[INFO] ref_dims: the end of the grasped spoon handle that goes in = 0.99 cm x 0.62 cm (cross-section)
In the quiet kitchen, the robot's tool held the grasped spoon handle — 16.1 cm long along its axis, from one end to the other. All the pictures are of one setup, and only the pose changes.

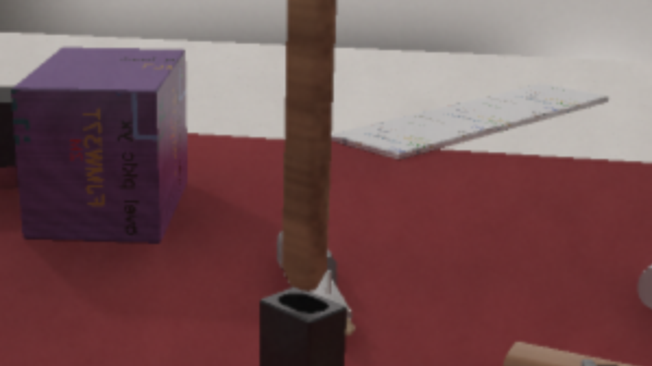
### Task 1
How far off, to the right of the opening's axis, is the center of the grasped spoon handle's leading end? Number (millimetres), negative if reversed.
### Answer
0

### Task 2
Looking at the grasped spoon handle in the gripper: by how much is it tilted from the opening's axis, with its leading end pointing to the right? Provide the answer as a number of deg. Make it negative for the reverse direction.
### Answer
0

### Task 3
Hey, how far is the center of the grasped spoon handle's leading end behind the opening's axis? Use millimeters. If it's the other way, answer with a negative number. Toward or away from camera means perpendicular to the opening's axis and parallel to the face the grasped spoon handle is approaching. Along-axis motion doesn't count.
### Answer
0

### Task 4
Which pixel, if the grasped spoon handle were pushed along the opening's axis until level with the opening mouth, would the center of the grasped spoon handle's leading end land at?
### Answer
(303, 302)

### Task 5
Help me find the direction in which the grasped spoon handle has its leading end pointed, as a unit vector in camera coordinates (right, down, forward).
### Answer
[0.00, 0.91, 0.41]

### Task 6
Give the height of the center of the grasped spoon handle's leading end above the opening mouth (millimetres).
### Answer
4 mm

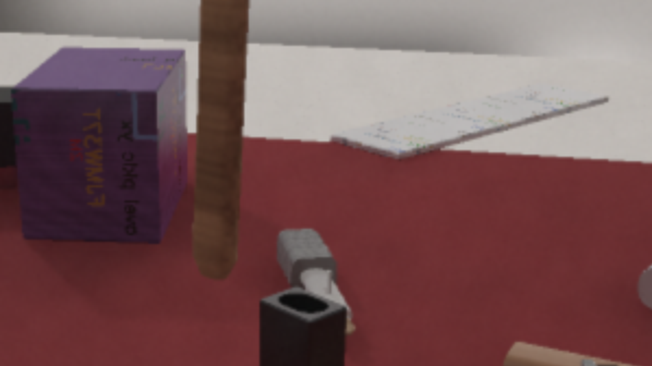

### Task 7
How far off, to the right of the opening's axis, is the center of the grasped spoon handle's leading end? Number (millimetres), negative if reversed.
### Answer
-18

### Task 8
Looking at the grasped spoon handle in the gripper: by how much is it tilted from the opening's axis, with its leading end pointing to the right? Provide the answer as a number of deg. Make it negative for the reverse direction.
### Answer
-2

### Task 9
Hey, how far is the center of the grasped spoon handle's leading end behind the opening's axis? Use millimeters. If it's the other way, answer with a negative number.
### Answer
8

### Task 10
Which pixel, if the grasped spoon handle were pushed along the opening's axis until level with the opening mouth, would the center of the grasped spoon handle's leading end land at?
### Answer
(214, 286)

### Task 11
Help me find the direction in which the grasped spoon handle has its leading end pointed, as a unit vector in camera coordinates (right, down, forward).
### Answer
[-0.04, 0.92, 0.40]

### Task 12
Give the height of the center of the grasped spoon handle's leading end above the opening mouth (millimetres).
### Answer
3 mm

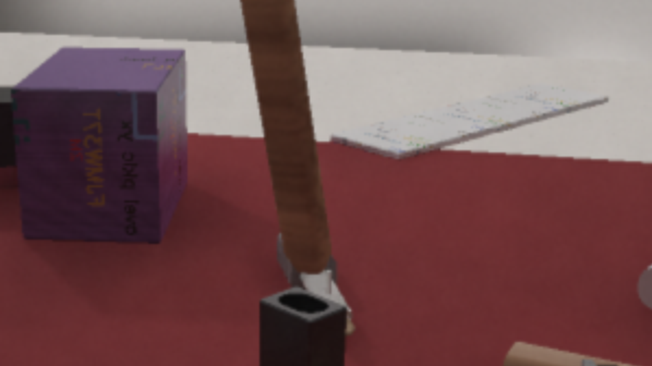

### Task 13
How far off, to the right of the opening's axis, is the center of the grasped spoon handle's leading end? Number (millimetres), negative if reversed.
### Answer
1

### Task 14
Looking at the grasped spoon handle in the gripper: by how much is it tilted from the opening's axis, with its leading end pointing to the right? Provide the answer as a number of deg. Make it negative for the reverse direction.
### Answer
10

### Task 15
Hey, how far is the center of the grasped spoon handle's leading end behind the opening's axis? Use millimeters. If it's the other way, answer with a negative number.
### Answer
1

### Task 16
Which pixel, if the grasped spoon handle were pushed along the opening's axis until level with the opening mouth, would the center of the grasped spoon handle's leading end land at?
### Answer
(309, 300)

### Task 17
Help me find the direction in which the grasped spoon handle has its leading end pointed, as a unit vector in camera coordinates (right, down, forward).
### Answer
[0.17, 0.84, 0.52]

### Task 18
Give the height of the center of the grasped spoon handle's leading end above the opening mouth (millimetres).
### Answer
7 mm

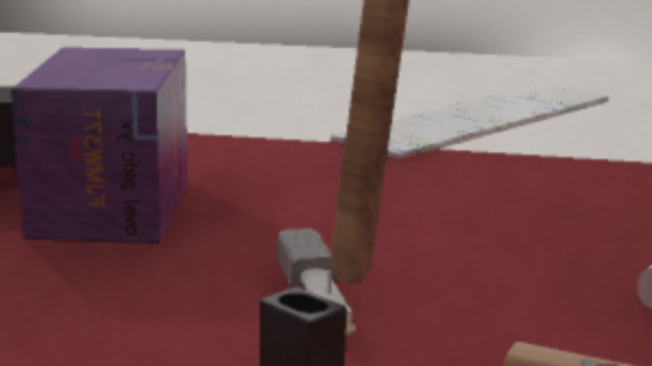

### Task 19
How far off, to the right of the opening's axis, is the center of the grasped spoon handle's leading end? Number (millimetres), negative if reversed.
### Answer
9

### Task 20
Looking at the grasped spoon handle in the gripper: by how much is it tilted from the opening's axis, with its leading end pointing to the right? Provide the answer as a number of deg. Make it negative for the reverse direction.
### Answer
-5

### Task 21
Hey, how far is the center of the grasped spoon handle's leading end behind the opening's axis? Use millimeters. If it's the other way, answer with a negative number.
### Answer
9

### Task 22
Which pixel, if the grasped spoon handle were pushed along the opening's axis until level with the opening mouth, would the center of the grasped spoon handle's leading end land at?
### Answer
(347, 287)

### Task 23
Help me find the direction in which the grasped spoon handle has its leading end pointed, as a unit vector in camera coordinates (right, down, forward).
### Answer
[-0.10, 0.94, 0.32]

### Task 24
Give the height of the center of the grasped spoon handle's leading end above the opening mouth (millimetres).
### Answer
2 mm

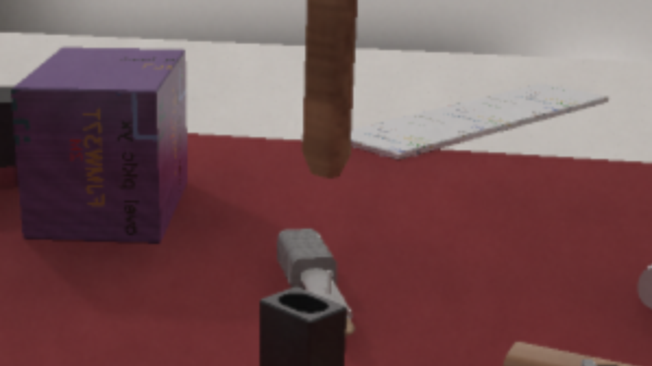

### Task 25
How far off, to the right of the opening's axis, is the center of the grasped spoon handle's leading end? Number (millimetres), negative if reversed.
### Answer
3

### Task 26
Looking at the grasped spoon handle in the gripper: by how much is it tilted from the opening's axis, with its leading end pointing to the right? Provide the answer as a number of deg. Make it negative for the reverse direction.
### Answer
0

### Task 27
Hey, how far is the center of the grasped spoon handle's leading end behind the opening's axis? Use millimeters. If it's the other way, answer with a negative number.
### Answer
-3

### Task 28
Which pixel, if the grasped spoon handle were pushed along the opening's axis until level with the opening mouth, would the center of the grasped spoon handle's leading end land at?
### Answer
(320, 309)

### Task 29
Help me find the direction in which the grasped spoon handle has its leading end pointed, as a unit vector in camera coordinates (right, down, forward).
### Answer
[0.00, 0.91, 0.41]

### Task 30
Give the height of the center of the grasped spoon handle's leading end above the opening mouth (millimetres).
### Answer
28 mm

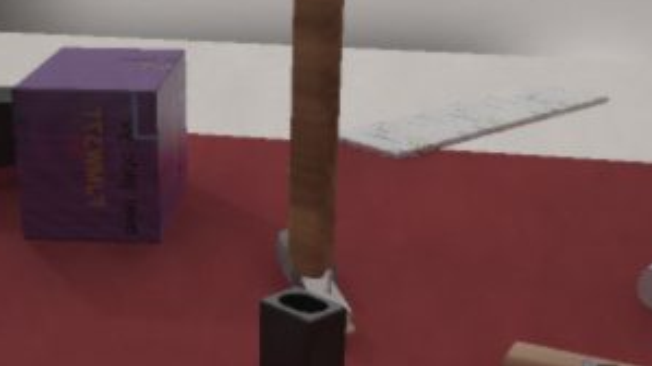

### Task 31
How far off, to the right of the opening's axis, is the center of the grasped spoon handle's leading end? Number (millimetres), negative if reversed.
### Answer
1

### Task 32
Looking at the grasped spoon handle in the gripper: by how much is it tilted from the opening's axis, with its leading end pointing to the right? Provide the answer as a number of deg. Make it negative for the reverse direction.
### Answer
0

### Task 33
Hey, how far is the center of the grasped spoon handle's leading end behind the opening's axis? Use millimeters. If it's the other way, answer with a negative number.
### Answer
-1

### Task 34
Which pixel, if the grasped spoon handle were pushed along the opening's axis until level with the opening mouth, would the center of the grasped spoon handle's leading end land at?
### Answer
(309, 305)

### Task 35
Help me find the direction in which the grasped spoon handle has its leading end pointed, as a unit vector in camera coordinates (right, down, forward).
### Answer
[0.00, 0.91, 0.41]

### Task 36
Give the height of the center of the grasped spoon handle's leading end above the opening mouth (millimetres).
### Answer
7 mm

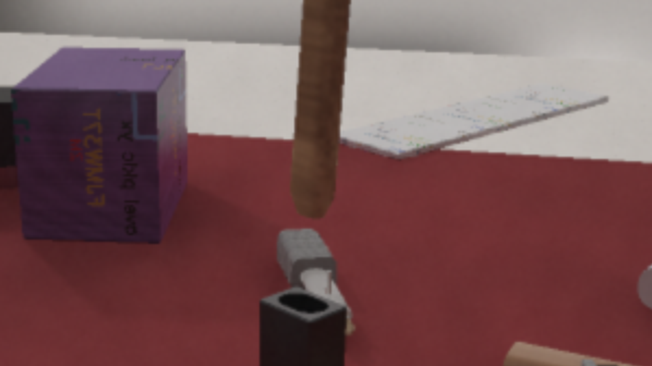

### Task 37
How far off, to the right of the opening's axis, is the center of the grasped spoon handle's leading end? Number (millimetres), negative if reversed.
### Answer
1

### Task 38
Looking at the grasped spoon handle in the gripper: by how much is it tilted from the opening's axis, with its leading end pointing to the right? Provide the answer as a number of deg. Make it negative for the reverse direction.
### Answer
-2

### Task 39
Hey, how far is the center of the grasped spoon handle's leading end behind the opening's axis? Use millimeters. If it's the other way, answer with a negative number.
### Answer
-5

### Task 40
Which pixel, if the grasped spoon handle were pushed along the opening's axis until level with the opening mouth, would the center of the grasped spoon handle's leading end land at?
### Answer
(307, 314)

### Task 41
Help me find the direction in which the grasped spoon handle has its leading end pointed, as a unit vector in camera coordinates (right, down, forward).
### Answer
[-0.05, 0.94, 0.34]

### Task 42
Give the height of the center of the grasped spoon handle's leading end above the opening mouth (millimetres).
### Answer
20 mm

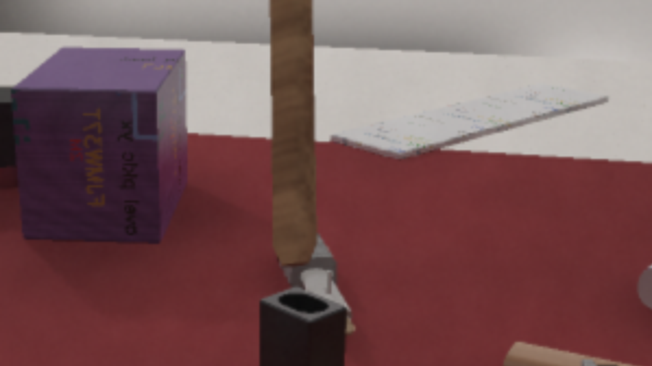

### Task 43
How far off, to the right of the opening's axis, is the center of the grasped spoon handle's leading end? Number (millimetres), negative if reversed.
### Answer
-2

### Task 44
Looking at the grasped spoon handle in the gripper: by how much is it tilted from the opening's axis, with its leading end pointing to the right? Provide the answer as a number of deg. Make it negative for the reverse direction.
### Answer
2

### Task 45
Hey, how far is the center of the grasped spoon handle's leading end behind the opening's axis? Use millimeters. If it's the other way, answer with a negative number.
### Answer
3

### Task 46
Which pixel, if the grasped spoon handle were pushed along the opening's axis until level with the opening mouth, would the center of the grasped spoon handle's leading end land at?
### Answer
(294, 297)

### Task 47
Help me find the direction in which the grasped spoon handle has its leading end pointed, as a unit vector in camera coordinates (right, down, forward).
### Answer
[0.01, 0.99, -0.11]

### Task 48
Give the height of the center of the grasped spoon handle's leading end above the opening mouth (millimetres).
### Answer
7 mm
